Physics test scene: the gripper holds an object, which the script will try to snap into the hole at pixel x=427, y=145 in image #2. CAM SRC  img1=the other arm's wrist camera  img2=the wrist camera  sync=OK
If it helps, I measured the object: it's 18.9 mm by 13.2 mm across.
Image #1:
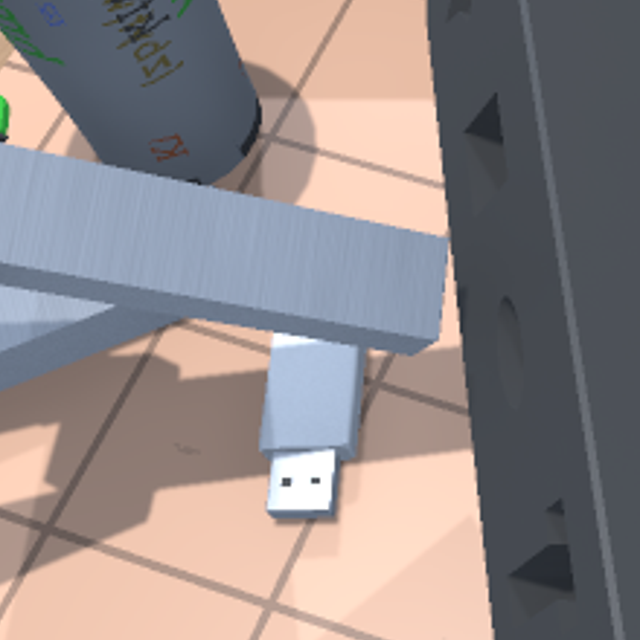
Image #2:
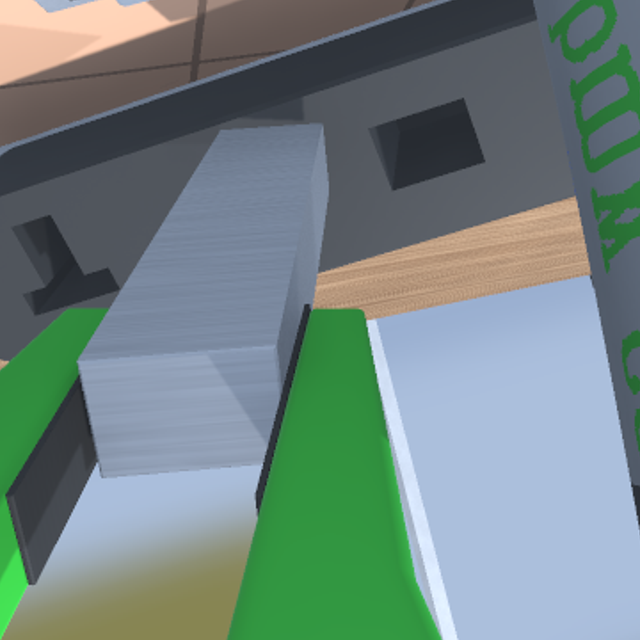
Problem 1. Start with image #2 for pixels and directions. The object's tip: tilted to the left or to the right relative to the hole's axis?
left
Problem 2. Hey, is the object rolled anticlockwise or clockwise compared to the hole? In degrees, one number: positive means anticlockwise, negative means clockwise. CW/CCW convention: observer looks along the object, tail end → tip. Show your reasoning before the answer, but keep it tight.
Across its tip, its midline runs from [225, 163] to [326, 156]
Matched to the hole, that would run from [229, 176] to [322, 143]
So it's rolled about 16° clockwise
Answer: -16
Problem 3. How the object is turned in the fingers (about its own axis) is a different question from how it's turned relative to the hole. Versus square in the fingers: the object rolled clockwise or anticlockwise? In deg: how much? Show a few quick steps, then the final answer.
Across its tip, its midline runs from [225, 163] to [326, 156]
Square in the fingers, that would run from [225, 161] to [326, 159]
So it's rolled about 3° anticlockwise
Answer: anticlockwise, 3°
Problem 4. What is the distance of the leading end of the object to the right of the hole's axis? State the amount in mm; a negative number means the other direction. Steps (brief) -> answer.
Tip at [275, 160], hole at [427, 145]
Gap along the axis ≈ 9.0 mm
Pushed straight in, it lands at [283, 143]
Its miss has a component of 140.0 px to the left
Scale that way ≈ 5.09 px/mm
Offset = 140.0 / 5.09 = 27.5 mm
Answer: -27.5
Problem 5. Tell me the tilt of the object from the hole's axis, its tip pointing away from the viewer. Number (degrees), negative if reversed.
6
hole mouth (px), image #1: [485, 155]
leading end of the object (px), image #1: [431, 297]
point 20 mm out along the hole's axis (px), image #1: [384, 134]
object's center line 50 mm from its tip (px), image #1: [141, 242]
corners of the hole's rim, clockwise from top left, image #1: [496, 91], [508, 179], [473, 218], [463, 132]
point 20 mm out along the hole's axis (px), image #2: [425, 184]
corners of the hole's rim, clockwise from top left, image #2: [367, 128], [463, 97], [485, 162], [392, 191]
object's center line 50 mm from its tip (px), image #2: [240, 260]
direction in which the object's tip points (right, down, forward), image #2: [-0.07, -0.33, 0.94]
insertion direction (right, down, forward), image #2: [0.00, -0.42, 0.91]
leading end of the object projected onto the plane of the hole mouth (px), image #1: [477, 304]
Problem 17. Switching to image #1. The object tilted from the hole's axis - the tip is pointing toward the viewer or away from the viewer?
toward
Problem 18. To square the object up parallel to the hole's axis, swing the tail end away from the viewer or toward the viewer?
toward
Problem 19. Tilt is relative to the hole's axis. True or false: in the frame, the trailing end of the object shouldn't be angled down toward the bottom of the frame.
False
